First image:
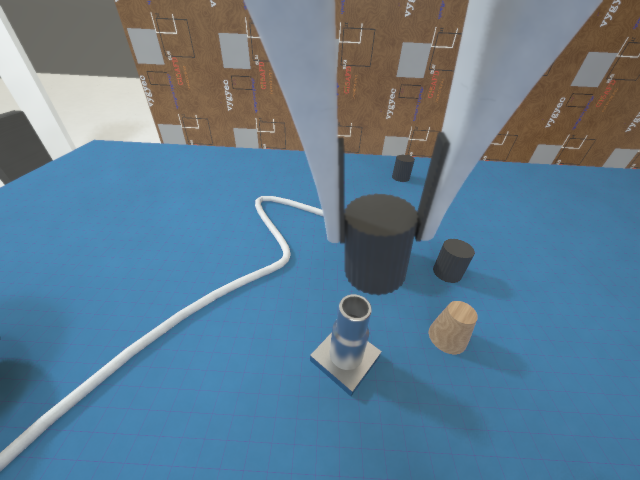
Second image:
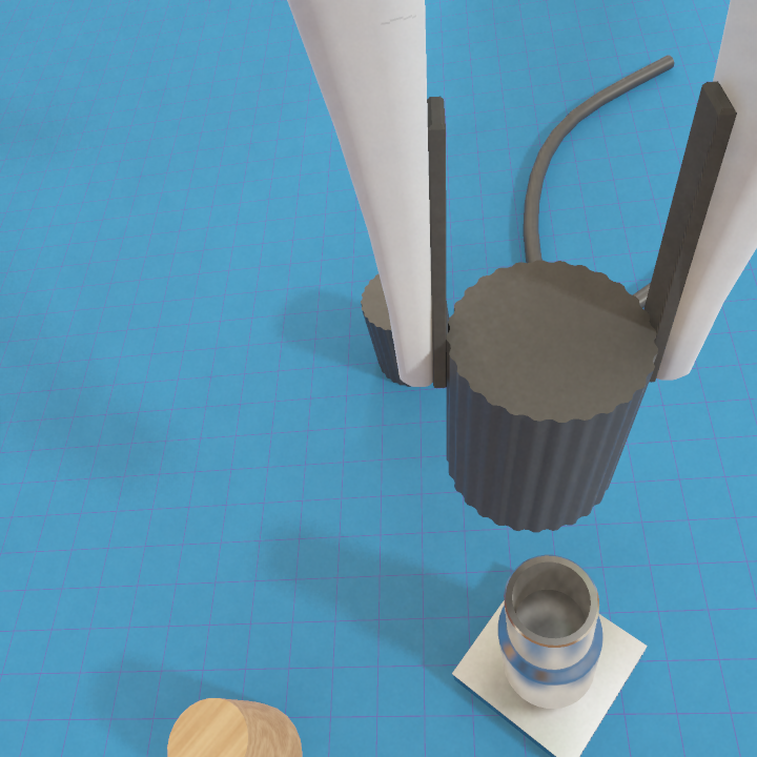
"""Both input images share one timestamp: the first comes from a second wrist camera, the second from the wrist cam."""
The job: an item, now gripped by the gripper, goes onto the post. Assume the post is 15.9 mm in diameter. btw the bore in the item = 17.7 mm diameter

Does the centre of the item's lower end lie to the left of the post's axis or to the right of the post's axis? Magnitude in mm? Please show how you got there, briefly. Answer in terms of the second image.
Leading end at [528, 456], post at [551, 599]
Gap along the axis ≈ 34.8 mm
Pushed straight on, it lands at [530, 546]
Its miss has a component of 20.8 px to the left
Scale that way ≈ 5.9 px/mm
Offset = 20.8 / 5.9 = 3.5 mm
Final answer: Left, 3.5 mm
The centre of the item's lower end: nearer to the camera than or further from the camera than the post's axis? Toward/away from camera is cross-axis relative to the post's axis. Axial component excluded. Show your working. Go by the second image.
The second image: leading end at [528, 456], post at [551, 599]
The first image: leading end at [374, 270], post at [355, 306]
Let g be the gap along the axis, d the offset away from the second image's camera, and s the offset to the right in the second image
s ≈ -3.5 mm
In the second image it looks 18.8 mm out along the axis: 0.29 g + 0.96 d + 0.04 s = 18.8
In the first image it looks 14.6 mm out along the axis: 0.62 g - 0.78 d - 0.09 s = 14.6
Solving: g = 34.7 mm, d = 9.3 mm
Final answer: Further
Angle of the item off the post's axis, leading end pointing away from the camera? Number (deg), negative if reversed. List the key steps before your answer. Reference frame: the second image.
Leading end at [528, 456]
20 mm back along its center line: [543, 372]
If it were straight, that would be at [526, 378]
The difference has a component of 6.9 px further from the camera
At about 7.14 px/mm, that's 6.9 / 7.14 = 1.0 mm
Its upper end leans asin(1.0 / 20) = 3° that way, so its leading end points nearer to the camera
Final answer: -3
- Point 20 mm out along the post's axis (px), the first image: [360, 278]
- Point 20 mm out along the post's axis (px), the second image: [552, 558]
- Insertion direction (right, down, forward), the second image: [0.18, 0.54, 0.82]
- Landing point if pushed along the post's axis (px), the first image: [362, 324]
